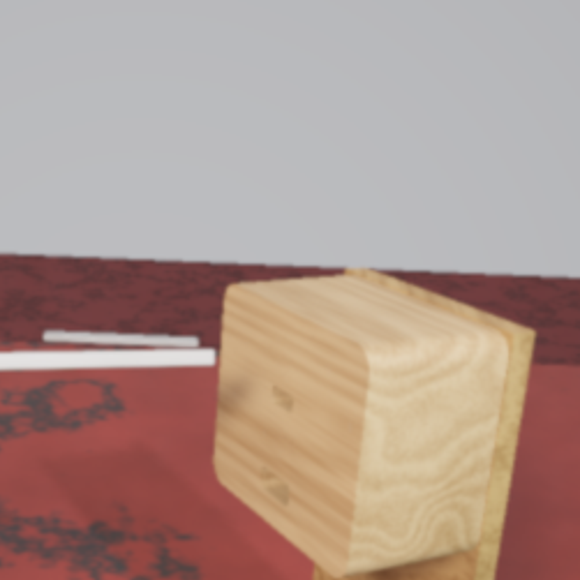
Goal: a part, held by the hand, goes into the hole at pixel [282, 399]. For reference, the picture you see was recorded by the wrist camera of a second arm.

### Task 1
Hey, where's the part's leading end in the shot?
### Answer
[206, 357]
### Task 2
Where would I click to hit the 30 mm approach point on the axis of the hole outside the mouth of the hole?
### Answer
[166, 413]
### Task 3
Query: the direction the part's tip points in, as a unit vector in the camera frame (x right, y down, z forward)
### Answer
[0.94, -0.02, 0.33]
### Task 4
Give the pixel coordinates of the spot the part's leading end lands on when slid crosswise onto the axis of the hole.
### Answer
[200, 409]
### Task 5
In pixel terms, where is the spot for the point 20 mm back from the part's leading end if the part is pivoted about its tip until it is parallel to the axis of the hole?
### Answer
[123, 366]
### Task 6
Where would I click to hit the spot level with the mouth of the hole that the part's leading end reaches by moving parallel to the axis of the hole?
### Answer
[290, 348]
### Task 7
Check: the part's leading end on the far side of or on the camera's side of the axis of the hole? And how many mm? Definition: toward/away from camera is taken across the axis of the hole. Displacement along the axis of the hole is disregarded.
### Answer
6 mm to the camera's side
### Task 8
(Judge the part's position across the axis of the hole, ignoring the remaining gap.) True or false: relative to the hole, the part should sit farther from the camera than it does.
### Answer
True
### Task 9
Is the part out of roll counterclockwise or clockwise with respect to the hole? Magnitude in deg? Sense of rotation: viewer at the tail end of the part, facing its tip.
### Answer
Can't tell exactly from this view: probably between 5° counterclockwise and 35° counterclockwise. A closer look or another angle would help.
